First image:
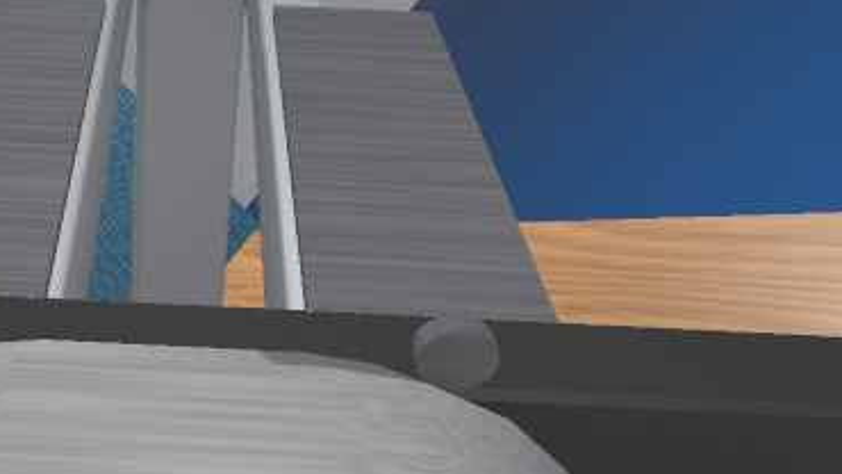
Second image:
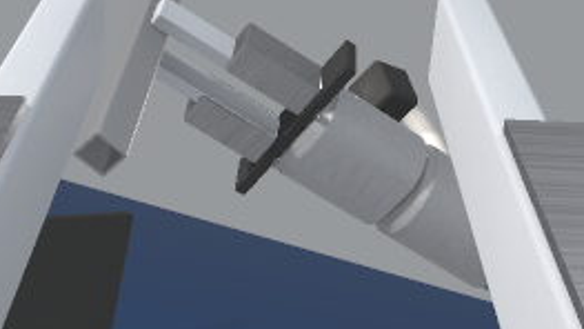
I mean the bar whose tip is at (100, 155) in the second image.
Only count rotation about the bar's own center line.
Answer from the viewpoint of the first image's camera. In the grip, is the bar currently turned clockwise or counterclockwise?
counterclockwise
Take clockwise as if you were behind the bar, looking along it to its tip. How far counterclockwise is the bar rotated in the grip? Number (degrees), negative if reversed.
9
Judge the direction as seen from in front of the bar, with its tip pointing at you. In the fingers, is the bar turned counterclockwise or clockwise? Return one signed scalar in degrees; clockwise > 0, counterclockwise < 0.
9
